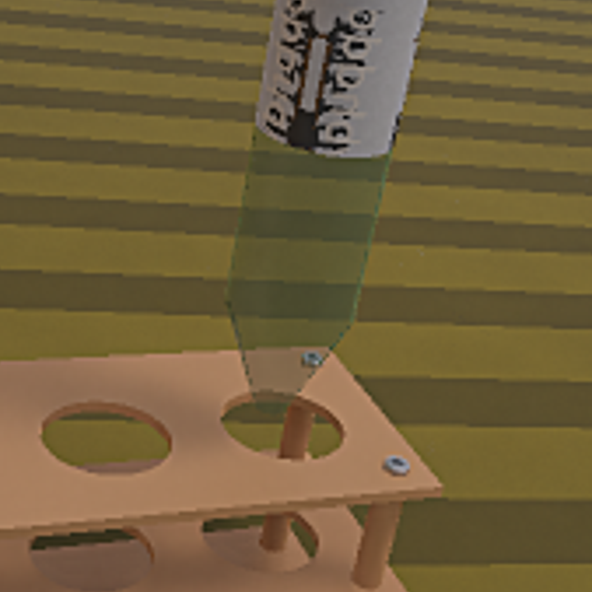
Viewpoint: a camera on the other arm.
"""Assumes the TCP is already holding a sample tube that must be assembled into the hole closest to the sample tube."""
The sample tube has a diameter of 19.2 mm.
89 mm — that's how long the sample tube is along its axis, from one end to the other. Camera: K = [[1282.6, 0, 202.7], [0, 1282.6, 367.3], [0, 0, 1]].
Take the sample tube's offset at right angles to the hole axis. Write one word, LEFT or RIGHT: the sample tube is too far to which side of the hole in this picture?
LEFT

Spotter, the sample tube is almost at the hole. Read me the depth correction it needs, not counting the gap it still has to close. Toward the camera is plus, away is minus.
-5.7 mm

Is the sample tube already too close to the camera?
Yes
